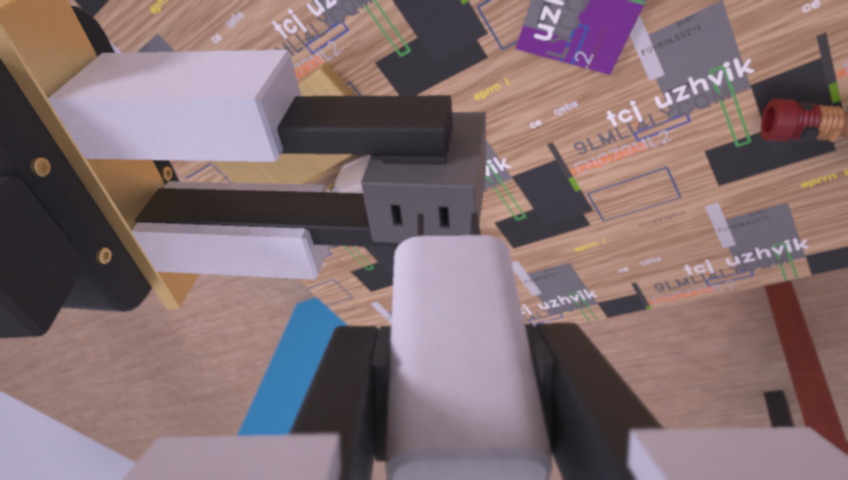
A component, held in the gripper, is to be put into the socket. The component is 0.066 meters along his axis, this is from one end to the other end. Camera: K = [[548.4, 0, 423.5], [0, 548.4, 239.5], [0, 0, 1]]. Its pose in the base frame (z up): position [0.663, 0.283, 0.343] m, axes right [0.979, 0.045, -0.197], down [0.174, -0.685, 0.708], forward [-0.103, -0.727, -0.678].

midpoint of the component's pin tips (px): (447, 222)
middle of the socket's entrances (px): (420, 216)
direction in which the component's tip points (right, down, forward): [-0.01, -0.63, 0.78]
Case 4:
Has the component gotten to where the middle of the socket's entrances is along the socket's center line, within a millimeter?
no
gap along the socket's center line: 9 mm
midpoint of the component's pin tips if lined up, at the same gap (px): (414, 241)
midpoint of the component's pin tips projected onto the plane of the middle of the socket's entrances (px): (451, 197)
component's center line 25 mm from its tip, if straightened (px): (431, 304)
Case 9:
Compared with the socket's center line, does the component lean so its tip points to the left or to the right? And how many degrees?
left, 9 degrees
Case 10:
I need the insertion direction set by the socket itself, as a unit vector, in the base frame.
[-0.04, -0.02, -1.00]
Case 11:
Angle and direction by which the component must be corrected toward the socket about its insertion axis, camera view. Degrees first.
4° counterclockwise
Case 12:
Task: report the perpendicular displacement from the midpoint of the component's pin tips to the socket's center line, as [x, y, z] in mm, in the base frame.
[-7.7, -8.1, 0.5]
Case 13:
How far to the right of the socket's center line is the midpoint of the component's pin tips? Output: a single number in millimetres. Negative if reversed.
+7
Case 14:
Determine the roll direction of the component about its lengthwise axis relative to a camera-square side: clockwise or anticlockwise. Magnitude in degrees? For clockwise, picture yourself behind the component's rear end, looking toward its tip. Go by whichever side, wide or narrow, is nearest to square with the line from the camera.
clockwise, 5 degrees
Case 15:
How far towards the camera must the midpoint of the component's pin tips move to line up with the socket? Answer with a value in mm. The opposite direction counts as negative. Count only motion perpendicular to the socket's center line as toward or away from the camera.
-9
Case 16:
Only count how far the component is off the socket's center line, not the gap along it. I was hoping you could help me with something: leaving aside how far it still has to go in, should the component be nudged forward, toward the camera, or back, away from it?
back
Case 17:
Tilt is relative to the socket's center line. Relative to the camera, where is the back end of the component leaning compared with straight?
Toward the camera
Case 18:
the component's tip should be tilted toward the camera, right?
yes
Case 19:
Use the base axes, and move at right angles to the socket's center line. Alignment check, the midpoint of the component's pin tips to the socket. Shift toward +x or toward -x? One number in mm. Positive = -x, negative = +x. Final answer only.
+8
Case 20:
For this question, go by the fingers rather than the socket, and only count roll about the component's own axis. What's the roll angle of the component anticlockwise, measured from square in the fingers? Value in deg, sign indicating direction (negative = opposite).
0
